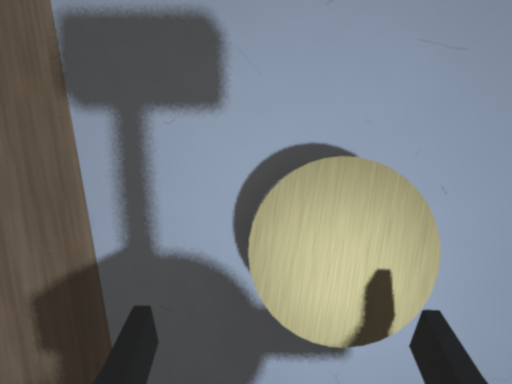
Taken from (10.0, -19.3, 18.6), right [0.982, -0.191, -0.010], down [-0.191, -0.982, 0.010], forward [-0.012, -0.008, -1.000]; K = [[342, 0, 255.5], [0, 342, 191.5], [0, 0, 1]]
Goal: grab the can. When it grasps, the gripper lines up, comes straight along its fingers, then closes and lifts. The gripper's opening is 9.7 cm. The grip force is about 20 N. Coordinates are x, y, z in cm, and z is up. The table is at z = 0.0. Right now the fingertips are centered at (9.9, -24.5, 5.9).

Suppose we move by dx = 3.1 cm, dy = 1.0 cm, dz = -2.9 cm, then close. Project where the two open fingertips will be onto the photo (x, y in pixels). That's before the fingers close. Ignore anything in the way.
(237, 265) and (449, 268)

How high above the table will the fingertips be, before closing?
3.0 cm

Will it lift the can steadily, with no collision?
Yes

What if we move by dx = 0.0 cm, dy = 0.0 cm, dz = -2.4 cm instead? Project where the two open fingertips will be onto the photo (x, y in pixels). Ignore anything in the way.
(171, 304) and (390, 307)

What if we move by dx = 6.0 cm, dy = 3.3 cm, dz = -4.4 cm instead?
(286, 203) and (481, 205)

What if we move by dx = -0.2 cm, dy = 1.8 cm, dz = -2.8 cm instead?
(162, 263) and (375, 265)

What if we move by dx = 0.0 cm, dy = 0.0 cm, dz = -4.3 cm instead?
(181, 290) and (375, 293)
